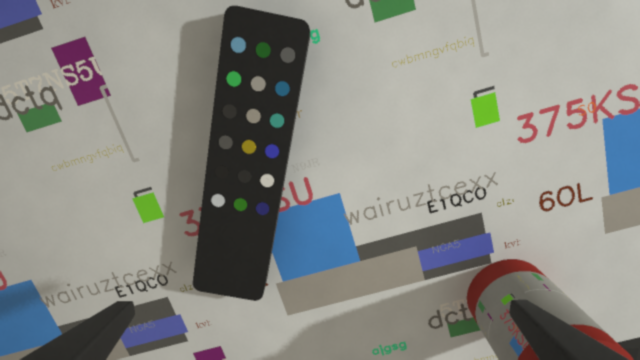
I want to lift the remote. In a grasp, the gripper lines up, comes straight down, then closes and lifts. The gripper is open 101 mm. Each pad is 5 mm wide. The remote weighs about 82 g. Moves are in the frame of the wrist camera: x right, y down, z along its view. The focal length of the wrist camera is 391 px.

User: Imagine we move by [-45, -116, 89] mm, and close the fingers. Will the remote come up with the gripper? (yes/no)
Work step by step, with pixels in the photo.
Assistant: Open fingertips: [128, 15] and [332, 14]
Their height above the table: 5 mm
Way in: clear.
The fingers overlap it by 12 mm from their tips.
They meet a corner or a slope.
That's too steep for friction to hold.
Answer: no
